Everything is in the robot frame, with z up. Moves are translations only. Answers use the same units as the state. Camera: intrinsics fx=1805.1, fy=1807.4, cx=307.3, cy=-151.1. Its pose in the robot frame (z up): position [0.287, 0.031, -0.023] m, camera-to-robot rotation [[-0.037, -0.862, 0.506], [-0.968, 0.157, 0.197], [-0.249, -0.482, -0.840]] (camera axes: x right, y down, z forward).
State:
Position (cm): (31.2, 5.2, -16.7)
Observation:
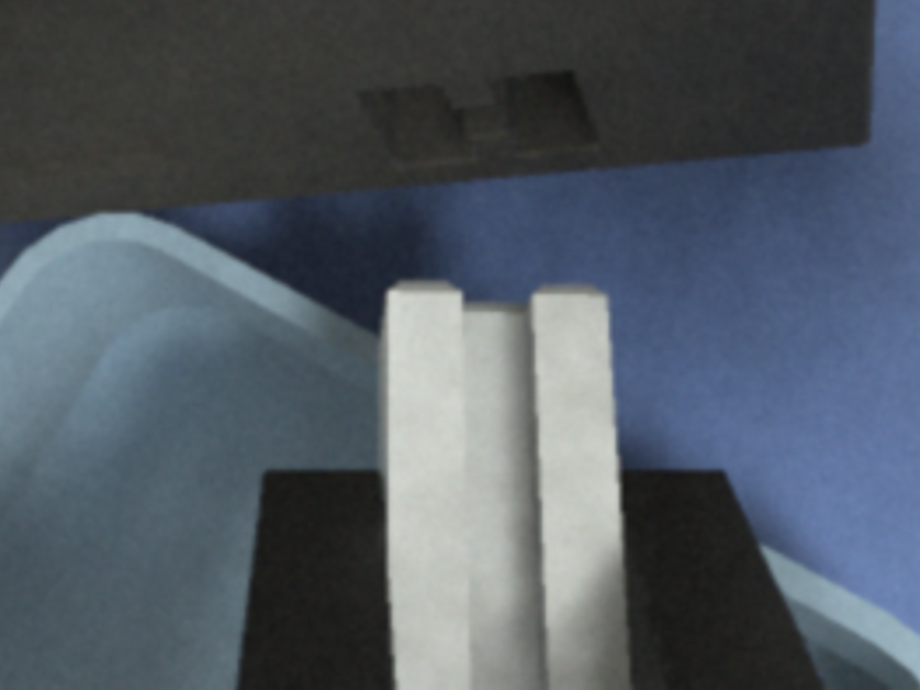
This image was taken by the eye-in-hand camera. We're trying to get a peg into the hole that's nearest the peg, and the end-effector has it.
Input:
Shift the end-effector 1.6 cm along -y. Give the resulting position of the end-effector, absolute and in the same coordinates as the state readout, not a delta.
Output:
(31.2, 3.6, -16.7)
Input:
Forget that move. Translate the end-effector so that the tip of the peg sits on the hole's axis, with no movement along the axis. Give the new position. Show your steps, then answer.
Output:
Now at (31.2, 5.2, -16.7)
Move by (0.0, 0.0, -0.2)
x: 31.2 + 0.0 = 31.2
y: 5.2 + 0.0 = 5.2
z: -16.7 - 0.2 = -16.9
Final answer: (31.2, 5.2, -16.9)
